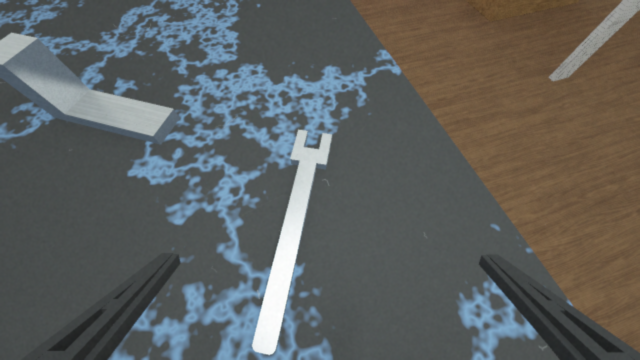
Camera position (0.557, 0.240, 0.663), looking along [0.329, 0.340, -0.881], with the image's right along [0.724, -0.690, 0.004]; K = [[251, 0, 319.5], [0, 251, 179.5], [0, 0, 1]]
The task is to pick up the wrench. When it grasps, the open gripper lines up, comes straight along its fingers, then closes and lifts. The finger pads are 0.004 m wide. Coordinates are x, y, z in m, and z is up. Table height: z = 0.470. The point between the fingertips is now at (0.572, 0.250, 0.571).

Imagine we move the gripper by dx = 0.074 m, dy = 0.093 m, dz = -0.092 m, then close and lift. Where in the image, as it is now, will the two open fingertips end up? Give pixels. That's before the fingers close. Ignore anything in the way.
(252, 143) and (370, 143)

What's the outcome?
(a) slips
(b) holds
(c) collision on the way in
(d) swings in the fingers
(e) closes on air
a

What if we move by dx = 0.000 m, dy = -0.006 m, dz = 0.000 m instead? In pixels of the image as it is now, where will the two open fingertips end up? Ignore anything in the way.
(189, 271) and (495, 272)

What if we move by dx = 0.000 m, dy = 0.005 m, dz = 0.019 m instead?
(139, 231) and (499, 232)

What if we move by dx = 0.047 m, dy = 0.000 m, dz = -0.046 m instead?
(292, 216) and (476, 217)

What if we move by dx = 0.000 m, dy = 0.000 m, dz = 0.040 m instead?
(89, 221) and (583, 223)
